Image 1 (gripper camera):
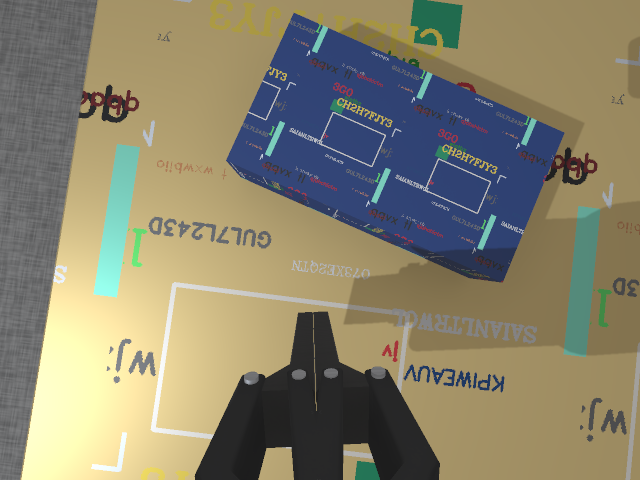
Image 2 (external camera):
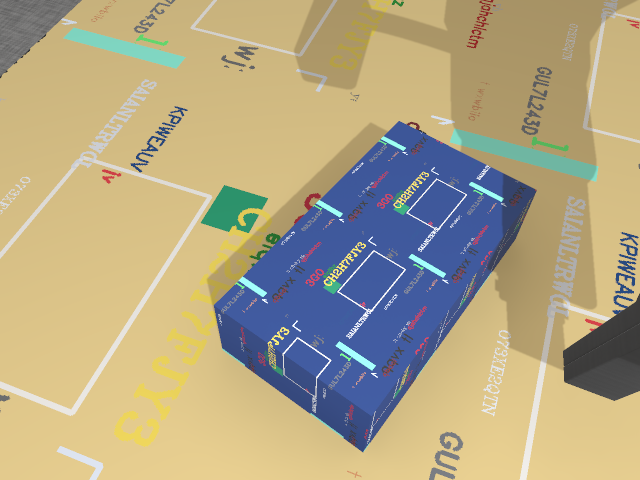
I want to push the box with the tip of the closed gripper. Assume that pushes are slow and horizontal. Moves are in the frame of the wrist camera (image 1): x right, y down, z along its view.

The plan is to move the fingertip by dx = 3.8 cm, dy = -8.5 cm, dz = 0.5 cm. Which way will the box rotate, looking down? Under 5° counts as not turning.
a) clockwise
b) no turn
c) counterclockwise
b

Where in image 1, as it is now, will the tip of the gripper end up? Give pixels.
(395, 146)

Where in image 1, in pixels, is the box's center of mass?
(389, 156)

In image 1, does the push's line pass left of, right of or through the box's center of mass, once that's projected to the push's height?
Through it

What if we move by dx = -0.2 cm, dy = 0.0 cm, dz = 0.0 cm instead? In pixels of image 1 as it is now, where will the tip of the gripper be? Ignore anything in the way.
(309, 334)

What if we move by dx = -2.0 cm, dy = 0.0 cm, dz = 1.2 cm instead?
(272, 328)

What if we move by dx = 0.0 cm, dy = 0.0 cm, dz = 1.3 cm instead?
(314, 327)

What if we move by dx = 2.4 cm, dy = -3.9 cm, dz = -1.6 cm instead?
(371, 246)

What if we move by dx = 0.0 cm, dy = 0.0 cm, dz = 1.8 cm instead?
(314, 325)
